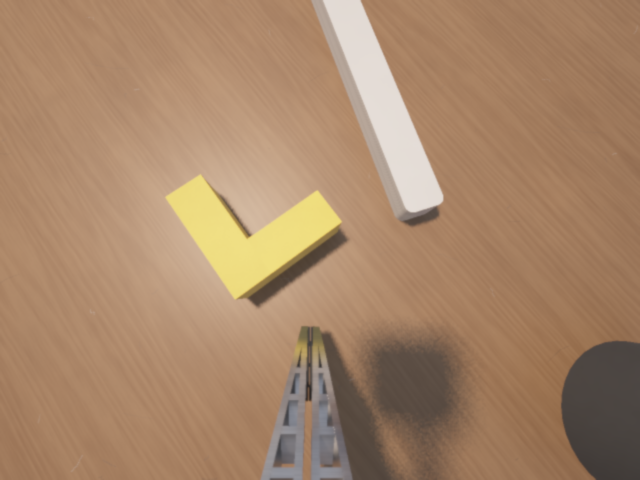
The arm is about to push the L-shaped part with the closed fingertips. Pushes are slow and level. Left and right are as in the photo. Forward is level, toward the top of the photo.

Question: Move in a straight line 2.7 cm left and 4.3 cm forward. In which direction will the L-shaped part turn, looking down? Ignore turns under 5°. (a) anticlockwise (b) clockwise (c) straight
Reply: c
